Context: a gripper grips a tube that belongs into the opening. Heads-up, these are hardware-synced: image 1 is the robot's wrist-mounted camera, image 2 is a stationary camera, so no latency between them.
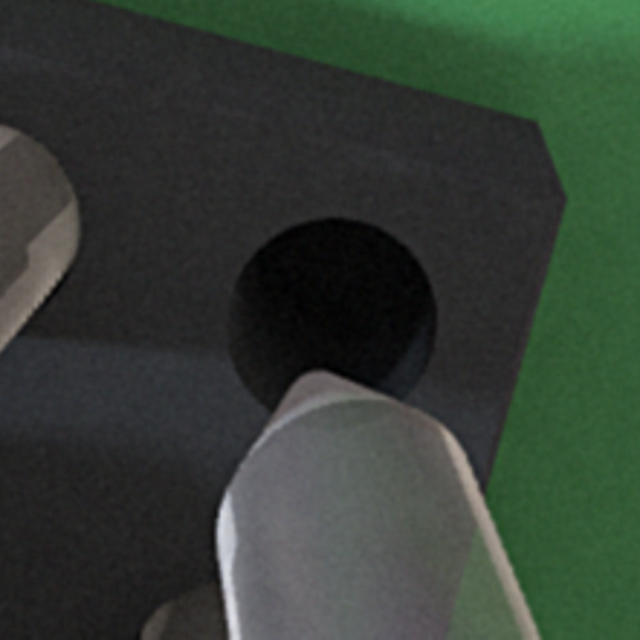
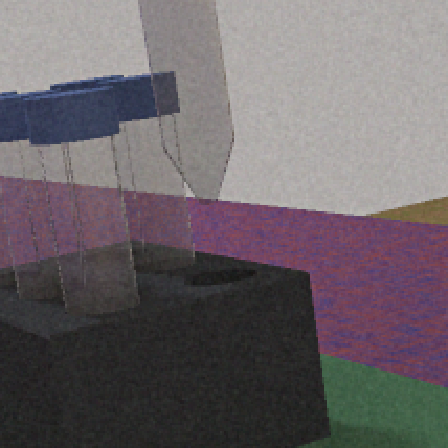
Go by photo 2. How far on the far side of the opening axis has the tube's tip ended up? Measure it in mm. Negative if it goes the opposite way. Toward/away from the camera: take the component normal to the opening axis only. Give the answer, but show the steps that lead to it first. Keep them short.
Photo 2: tip at [208, 201], opening at [220, 277]
Photo 1: tip at [315, 398], opening at [332, 323]
Let g be the gap along the axis, d the offset away from photo 2's camera, and s the offset to the right in photo 2
s ≈ -0.3 mm
In photo 2 it looks 20.7 mm out along the axis: 0.98 g + 0.19 d = 20.7
In photo 1 it looks -0.1 mm across the axis (right is positive): -0.85 d + 0.52 s = -0.1
Solving: g = 21.1 mm, d = -0.1 mm
Answer: -0.1
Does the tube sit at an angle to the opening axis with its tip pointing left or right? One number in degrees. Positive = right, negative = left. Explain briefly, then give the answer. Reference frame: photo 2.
Tip at [208, 201]
50 mm back along its center line: [180, 23]
If it were straight, that would be at [181, 14]
The difference has a component of 2.3 px left
At about 3.88 px/mm, that's 2.3 / 3.88 = 0.6 mm
Its back end leans asin(0.6 / 50) = 1° that way, so its tip points right
Answer: 1
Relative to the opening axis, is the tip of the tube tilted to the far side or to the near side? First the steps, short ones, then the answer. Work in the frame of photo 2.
If it were straight, the tube would be seen about 82° from end-on
It's seen about 65° from end-on
Its back end leans 82 - 65 = 17° to the near side, so its tip points to the far side
Answer: far side
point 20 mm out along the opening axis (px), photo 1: [318, 391]
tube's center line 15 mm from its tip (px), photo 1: [344, 501]
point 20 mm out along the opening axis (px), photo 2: [209, 205]
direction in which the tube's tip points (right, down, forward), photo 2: [0.12, 0.87, 0.47]
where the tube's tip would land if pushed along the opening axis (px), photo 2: [219, 277]
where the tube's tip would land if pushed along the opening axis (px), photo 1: [330, 326]
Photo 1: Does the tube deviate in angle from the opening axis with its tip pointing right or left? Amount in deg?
14 degrees left
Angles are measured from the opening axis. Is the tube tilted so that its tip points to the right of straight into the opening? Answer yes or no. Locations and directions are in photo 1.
no
